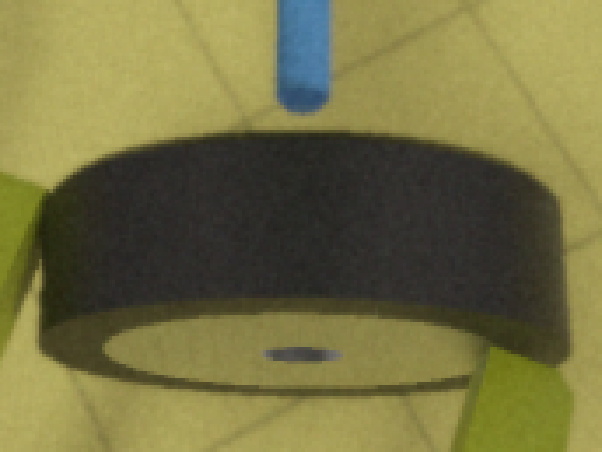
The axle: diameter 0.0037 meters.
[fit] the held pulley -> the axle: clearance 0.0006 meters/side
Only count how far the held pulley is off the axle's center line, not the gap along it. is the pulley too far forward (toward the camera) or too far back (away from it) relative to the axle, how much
too far forward, 1.5 mm
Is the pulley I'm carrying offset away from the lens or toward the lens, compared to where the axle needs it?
It's offset toward the lens.
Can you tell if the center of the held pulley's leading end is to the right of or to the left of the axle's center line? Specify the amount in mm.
0.0 mm
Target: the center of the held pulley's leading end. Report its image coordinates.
[301, 204]
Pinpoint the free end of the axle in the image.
[302, 109]
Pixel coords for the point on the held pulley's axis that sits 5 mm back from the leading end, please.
[301, 283]
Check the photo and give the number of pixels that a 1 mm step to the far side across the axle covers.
5.0
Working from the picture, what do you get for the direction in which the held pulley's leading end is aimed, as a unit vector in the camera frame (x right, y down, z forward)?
[0.02, -0.90, 0.43]
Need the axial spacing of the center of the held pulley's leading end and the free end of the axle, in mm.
6.8
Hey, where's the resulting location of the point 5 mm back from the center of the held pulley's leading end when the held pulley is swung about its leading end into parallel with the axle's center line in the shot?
[299, 283]
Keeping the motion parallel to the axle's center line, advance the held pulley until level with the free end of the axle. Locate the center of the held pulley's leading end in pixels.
[302, 101]
